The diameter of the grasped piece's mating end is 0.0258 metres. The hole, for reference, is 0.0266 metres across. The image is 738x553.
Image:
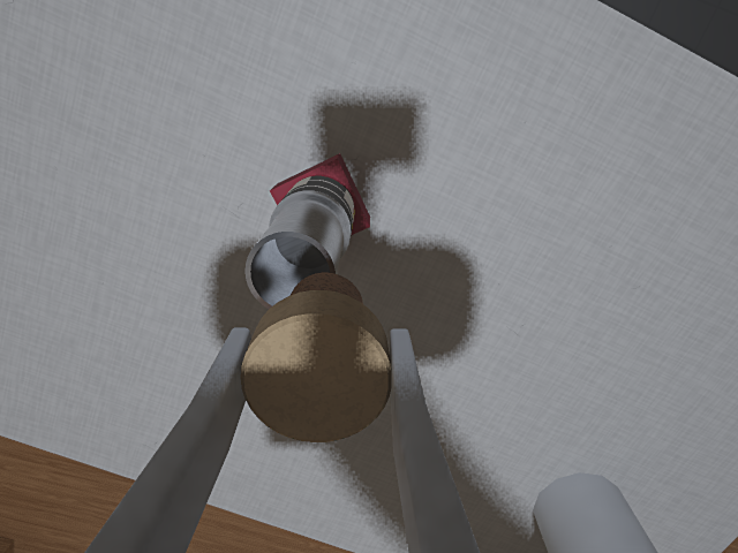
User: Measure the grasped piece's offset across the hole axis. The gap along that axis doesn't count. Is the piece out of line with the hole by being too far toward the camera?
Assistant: No
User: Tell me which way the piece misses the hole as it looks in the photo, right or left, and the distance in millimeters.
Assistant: Right, 14.3 millimeters
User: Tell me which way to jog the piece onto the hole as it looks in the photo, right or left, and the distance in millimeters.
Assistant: Left, 14.3 millimeters
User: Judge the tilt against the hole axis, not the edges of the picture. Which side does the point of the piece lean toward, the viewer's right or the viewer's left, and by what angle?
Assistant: The viewer's left, 2.3°
